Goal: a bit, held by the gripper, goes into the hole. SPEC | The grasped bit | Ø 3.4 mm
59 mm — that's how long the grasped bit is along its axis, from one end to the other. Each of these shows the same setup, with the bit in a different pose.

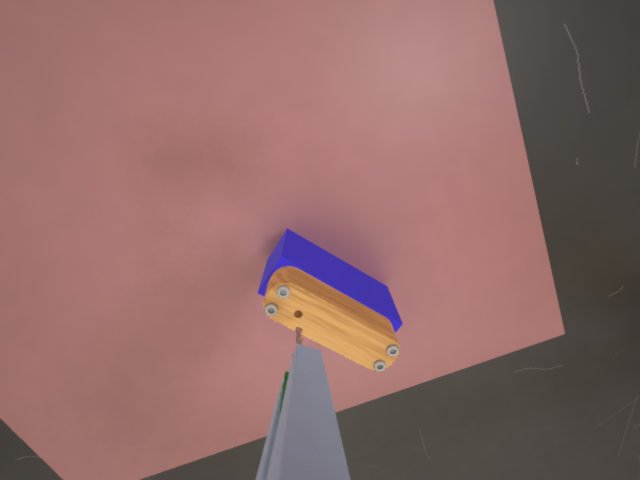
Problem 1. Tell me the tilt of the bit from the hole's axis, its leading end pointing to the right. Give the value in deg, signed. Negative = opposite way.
-3.0
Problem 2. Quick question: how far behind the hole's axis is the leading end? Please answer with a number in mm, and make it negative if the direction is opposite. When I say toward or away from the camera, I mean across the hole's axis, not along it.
-0.7
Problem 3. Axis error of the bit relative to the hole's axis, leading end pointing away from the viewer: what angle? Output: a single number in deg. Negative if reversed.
9.3
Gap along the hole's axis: 12.6 mm

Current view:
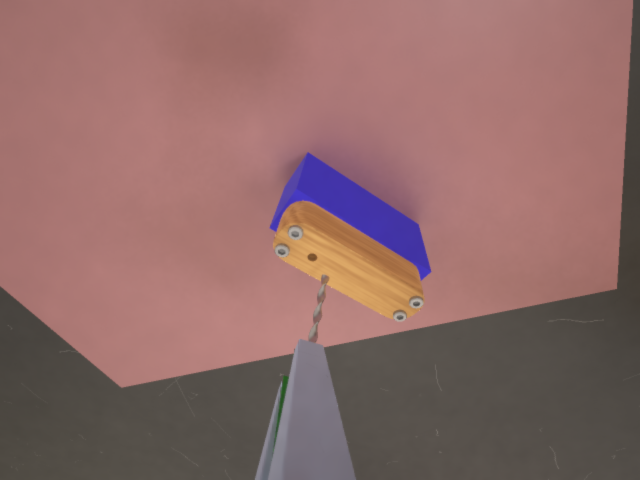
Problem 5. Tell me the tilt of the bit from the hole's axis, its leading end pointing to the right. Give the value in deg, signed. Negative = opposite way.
4.0
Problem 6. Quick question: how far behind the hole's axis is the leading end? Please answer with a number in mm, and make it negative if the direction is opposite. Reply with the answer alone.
1.2
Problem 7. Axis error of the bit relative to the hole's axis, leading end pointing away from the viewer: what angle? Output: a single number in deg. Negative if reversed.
-13.8
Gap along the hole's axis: 9.2 mm

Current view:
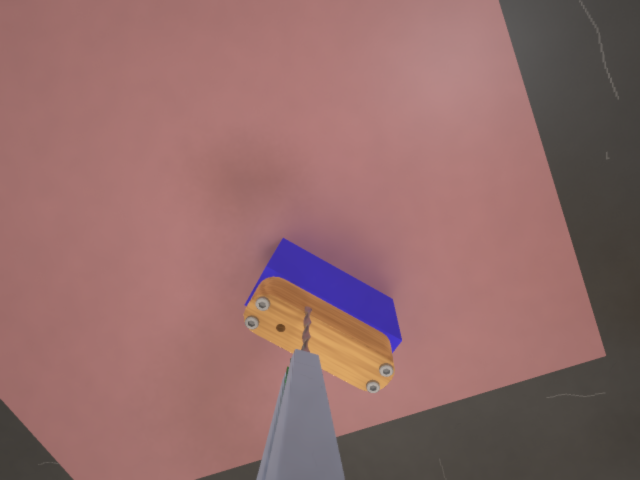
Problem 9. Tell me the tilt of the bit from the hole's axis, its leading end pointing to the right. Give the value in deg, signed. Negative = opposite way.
-5.9
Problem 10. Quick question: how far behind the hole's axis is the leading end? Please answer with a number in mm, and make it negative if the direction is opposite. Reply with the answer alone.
-13.8
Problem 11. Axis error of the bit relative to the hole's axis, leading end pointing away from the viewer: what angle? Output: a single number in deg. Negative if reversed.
-4.8
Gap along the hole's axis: 0.3 mm
